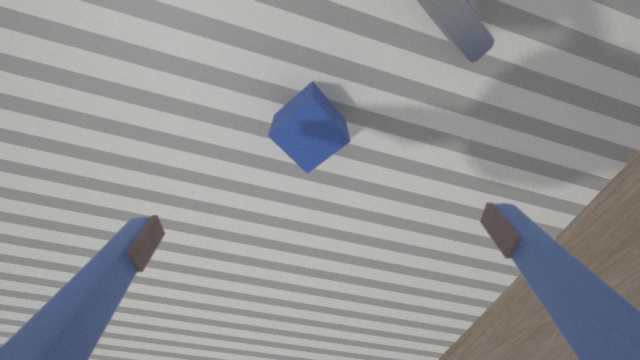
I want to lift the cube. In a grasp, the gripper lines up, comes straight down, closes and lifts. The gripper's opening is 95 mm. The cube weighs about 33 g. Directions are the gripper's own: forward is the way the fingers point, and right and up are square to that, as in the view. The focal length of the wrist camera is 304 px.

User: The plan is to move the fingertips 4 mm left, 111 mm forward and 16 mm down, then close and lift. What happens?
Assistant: It's held firmly, and lifts cleanly.

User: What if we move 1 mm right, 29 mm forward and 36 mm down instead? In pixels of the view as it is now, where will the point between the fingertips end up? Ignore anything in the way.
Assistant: (324, 237)

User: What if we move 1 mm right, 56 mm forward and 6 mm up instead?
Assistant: (320, 124)
